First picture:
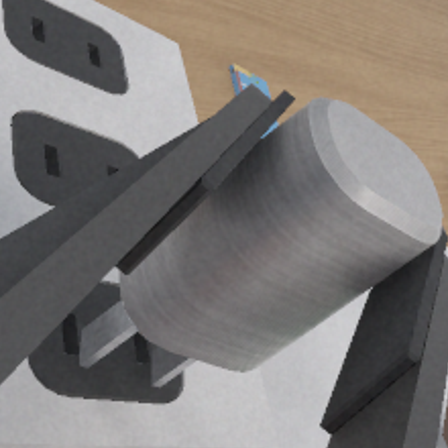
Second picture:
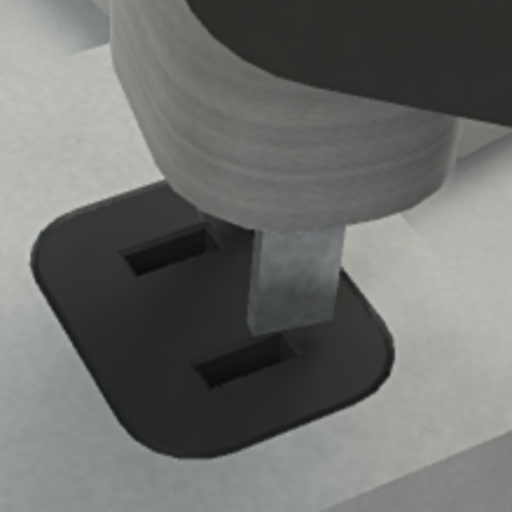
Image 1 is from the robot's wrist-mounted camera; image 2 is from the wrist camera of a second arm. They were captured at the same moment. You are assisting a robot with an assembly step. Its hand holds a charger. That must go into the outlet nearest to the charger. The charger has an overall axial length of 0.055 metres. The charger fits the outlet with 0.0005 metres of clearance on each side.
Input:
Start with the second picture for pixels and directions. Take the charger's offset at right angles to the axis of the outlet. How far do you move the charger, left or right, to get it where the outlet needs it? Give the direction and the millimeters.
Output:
4.1 mm left

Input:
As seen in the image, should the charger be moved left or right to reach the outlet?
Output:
Left

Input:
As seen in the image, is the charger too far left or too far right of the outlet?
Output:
Too far right

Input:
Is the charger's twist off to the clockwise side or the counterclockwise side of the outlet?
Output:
clockwise

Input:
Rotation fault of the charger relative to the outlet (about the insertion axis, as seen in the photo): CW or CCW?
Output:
CW

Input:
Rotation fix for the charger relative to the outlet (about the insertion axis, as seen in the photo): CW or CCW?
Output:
CCW

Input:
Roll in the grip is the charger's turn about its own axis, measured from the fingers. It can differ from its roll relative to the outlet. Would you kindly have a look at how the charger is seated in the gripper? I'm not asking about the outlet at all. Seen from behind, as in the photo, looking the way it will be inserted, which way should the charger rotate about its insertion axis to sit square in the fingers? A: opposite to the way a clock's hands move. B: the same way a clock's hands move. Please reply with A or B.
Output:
B

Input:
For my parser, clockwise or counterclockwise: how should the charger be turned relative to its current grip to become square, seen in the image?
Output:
clockwise

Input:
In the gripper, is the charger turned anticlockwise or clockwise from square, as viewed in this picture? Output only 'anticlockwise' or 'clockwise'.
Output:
anticlockwise

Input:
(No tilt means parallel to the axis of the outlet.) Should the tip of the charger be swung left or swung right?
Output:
It should be swung right.

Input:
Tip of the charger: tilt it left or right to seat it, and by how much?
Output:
Right by 1.6°

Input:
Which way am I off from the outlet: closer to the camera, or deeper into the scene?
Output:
Deeper into the scene.

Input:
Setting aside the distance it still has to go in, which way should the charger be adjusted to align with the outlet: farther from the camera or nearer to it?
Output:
Nearer

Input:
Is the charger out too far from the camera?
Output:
Yes
